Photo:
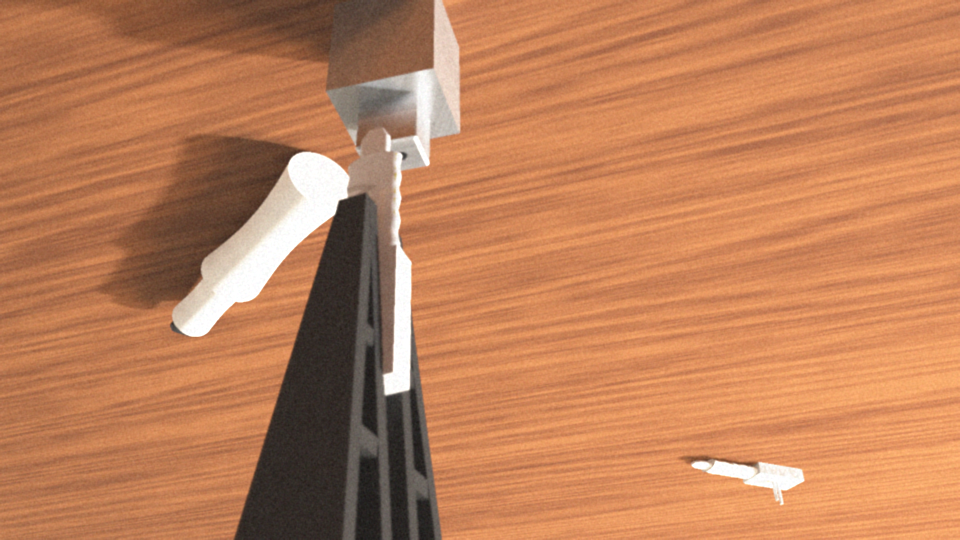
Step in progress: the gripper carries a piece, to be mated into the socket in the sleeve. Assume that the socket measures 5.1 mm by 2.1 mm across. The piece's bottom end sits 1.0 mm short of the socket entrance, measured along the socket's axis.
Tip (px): (376, 131)
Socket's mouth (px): (392, 158)
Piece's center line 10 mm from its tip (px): (373, 176)
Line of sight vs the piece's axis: 43°
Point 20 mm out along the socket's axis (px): (388, 256)
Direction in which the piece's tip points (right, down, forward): [-0.04, -0.79, 0.62]
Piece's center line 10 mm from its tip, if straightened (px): (373, 179)
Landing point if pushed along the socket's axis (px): (376, 126)
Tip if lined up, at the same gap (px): (392, 162)

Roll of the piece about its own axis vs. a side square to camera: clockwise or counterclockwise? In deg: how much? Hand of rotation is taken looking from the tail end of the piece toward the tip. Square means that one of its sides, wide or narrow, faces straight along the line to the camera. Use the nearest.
Counterclockwise, 28°

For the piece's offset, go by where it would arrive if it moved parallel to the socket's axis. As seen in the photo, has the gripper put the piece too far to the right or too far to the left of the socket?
It has put it too far to the left.

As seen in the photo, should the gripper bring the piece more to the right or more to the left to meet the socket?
It should bring it more to the right.

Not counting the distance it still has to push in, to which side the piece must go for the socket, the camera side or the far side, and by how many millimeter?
To the far side, 7 mm.

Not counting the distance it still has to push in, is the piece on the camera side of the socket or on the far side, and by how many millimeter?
On the camera side, 7 mm.

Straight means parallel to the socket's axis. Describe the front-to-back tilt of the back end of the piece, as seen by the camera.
Leaning toward the camera

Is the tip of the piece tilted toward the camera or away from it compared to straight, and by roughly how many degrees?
Away from the camera, 4°

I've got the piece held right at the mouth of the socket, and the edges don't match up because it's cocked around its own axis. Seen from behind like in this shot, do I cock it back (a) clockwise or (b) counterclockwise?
a

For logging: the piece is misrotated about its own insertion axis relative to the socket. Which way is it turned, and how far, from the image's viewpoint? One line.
counterclockwise 6 degrees
